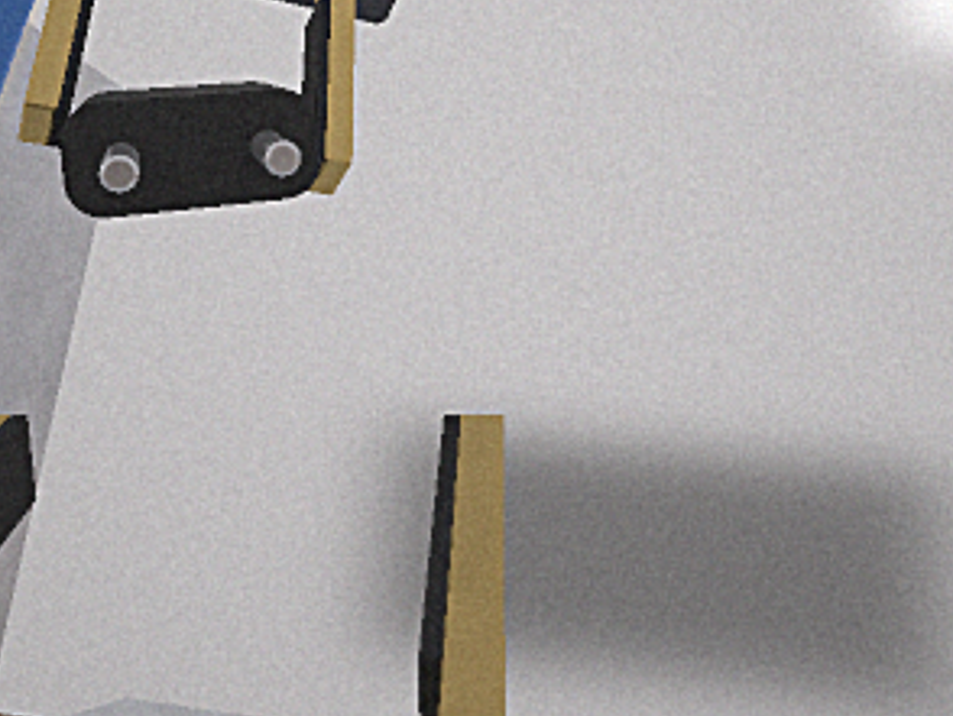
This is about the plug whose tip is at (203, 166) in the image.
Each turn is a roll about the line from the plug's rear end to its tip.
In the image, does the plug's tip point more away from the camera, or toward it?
toward

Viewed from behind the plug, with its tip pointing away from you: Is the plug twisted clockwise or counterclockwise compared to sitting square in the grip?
clockwise

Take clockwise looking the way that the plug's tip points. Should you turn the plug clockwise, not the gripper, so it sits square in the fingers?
no
